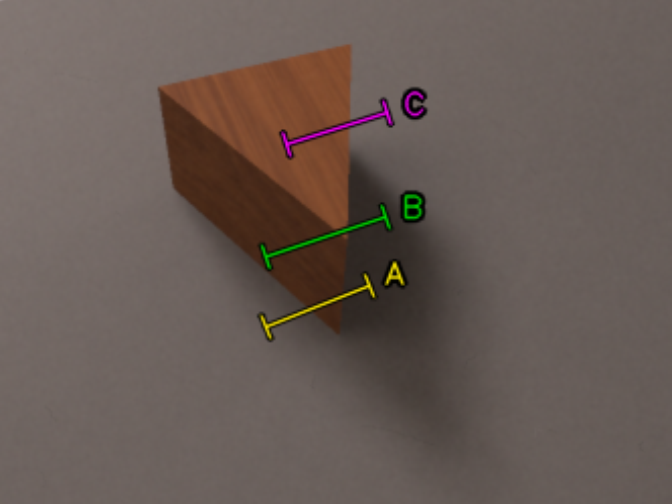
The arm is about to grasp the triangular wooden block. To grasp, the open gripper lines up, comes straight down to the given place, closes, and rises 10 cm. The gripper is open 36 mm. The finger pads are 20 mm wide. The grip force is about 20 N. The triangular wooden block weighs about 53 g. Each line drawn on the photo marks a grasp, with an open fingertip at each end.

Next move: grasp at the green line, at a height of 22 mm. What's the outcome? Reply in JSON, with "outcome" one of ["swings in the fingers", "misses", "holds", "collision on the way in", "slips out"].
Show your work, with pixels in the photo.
Open fingertips: (265, 256) and (385, 216)
Way in: clear.
The fingers overlap it by 20 mm from their tips.
Width at the pads: 22 mm
Once gripped, the pads press on it about 25° from head-on.
Weight: about 53 g
Center of mass: (283, 169), 28 mm horizontally from the middle of where it's gripped
The pads can hold that.
Answer: {"outcome": "holds"}
